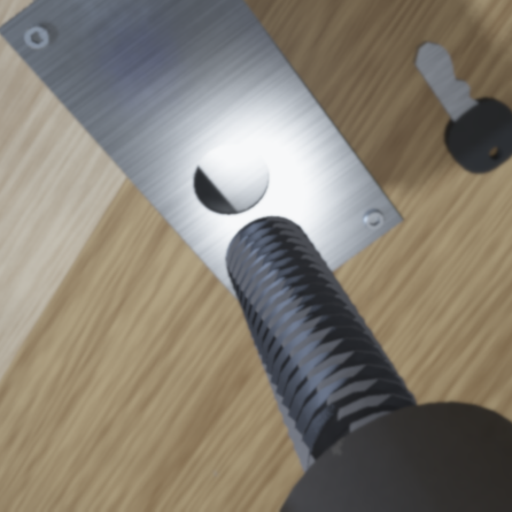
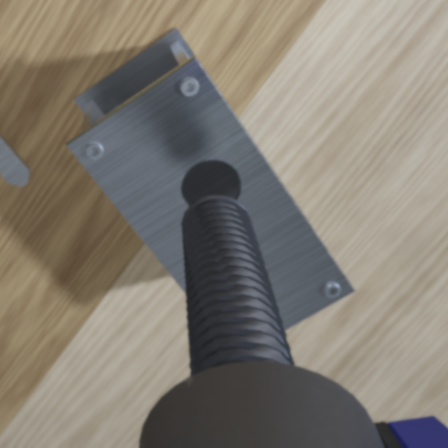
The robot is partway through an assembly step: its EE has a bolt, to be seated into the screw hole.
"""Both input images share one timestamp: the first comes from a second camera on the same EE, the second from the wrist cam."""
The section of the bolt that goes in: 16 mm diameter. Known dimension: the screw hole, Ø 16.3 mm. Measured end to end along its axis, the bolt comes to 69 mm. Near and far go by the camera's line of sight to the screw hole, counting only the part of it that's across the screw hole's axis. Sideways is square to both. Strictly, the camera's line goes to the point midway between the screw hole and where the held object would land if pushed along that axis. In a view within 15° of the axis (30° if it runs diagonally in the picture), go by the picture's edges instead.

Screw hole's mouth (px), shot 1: [231, 180]
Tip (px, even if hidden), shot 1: [266, 253]
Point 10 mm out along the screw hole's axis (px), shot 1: [237, 203]
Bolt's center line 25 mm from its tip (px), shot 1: [313, 342]
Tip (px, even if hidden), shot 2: [216, 224]
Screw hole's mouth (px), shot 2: [211, 187]
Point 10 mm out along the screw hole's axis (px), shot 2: [218, 206]
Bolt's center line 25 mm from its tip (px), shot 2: [229, 299]
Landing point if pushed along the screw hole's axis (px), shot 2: [199, 177]
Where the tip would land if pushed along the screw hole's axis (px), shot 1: [247, 192]
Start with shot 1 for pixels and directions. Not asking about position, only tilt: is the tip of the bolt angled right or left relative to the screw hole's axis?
Left
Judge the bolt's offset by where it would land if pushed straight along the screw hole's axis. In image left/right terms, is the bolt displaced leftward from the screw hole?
No
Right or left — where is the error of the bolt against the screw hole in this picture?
Right
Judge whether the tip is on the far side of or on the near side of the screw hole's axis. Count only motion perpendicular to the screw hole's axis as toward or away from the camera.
Far side
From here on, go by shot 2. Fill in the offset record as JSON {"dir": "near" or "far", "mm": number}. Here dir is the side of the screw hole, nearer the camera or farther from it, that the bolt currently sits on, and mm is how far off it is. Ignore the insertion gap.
{"dir": "near", "mm": 4}
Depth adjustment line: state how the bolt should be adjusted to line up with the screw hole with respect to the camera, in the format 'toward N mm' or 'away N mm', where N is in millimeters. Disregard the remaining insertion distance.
away 4 mm
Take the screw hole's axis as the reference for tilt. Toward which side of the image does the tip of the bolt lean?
Right
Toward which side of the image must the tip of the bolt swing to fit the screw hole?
Left
